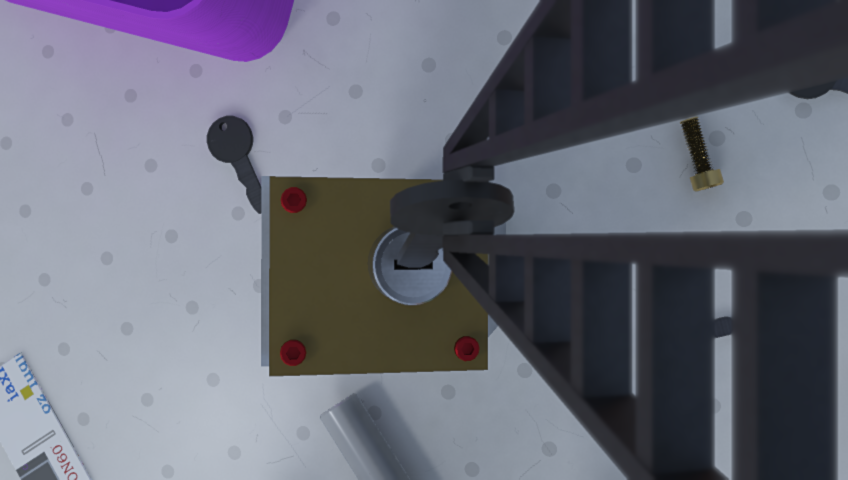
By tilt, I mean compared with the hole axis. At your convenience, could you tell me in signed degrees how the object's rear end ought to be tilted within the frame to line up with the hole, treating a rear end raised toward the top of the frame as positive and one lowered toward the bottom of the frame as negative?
-16.3°

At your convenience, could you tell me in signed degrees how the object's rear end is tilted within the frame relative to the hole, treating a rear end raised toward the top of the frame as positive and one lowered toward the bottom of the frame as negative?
+16.3°

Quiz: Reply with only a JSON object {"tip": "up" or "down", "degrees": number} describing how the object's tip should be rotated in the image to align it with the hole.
{"tip": "up", "degrees": 16.3}
